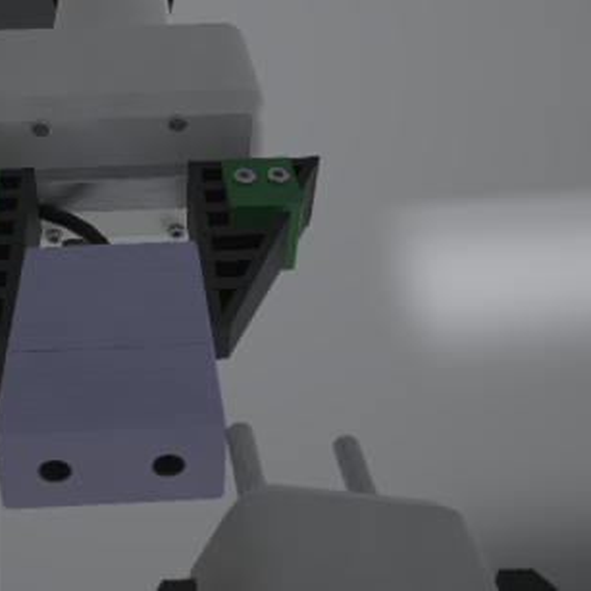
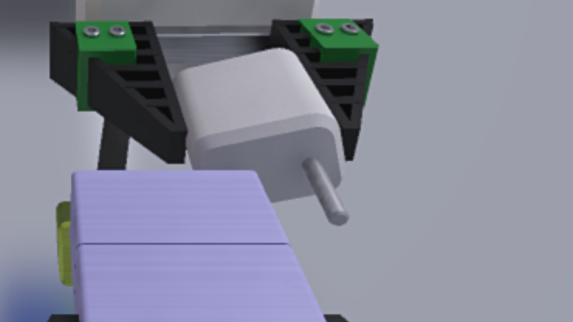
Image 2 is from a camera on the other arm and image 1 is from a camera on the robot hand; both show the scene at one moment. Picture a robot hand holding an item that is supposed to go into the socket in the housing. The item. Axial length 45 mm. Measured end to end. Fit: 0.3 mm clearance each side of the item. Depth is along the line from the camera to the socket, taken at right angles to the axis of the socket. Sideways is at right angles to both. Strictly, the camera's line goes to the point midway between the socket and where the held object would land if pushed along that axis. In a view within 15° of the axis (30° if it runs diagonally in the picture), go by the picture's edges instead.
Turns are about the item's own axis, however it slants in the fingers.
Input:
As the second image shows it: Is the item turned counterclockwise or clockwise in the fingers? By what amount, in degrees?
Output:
19° counterclockwise
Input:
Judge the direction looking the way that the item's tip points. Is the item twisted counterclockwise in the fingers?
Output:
no
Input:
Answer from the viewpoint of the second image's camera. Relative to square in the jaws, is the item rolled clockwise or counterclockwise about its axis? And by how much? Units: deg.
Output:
19° counterclockwise
